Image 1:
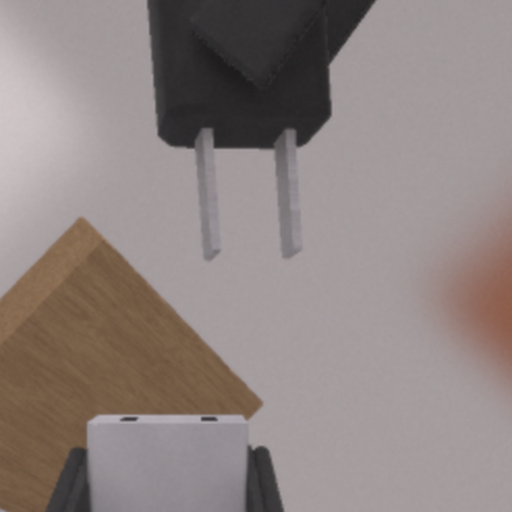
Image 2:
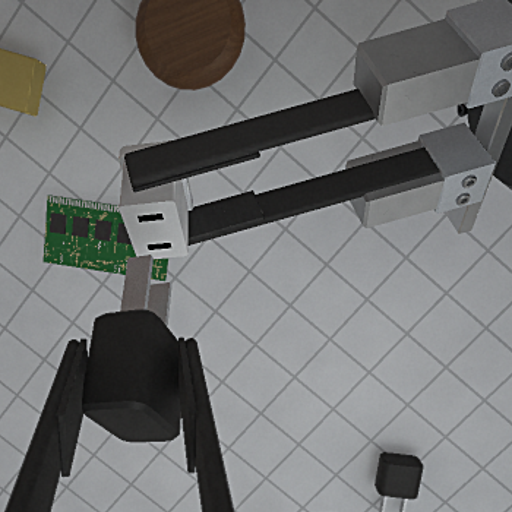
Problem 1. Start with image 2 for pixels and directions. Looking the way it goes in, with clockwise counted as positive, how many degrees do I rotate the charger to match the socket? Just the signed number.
+10.5

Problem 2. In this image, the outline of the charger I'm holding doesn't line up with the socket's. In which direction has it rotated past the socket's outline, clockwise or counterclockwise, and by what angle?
Counterclockwise, 10.5°.

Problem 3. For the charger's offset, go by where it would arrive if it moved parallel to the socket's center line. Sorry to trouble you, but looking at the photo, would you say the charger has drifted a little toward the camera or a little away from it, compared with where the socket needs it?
toward

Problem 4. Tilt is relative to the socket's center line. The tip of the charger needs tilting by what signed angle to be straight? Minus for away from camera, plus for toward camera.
-5.0°

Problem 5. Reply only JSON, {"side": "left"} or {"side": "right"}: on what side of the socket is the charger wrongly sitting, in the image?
{"side": "left"}

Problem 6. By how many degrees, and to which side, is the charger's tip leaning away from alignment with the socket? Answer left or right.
3.6 degrees, right

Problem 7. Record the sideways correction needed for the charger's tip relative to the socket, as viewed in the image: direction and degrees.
Left, 3.6°

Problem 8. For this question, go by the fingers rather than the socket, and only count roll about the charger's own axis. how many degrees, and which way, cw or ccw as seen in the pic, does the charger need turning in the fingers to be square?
22.9° cw
